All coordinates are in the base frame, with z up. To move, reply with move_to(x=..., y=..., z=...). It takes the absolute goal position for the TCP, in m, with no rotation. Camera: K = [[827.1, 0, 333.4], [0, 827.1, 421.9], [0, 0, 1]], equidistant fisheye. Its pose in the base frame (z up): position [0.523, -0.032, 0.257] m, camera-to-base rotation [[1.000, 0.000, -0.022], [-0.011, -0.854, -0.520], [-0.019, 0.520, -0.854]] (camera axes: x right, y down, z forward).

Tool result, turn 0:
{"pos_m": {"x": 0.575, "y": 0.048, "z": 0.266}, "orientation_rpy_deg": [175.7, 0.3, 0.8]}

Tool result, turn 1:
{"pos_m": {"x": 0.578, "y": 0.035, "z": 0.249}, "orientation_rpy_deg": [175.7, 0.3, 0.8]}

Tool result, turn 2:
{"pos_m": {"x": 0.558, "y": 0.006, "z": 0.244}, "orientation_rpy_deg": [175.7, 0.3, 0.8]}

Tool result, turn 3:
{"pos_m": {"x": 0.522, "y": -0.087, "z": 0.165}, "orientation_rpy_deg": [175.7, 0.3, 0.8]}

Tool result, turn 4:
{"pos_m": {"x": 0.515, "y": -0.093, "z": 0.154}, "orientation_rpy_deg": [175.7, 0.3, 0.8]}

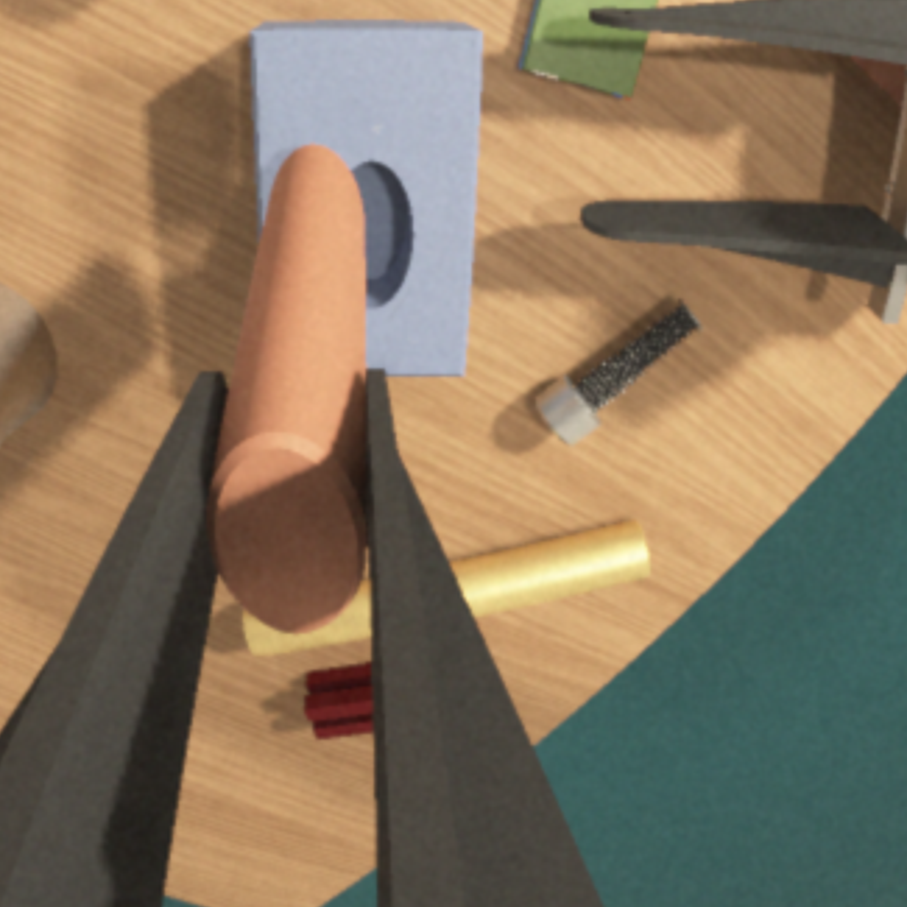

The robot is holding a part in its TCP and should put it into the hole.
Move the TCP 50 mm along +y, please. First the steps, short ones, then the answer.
Now at {"x": 0.515, "y": -0.093, "z": 0.154}
Move by {"x": 0.000, "y": 0.050, "z": 0.000}
x: 0.515 + 0.000 = 0.515
y: -0.093 + 0.050 = -0.043
z: 0.154 + 0.000 = 0.154
So: move_to(x=0.515, y=-0.043, z=0.154)
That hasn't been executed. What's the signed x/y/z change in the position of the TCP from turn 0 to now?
{"x": -0.060, "y": -0.141, "z": -0.112}
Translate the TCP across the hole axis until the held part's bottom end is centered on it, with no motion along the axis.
move_to(x=0.527, y=-0.103, z=0.154)
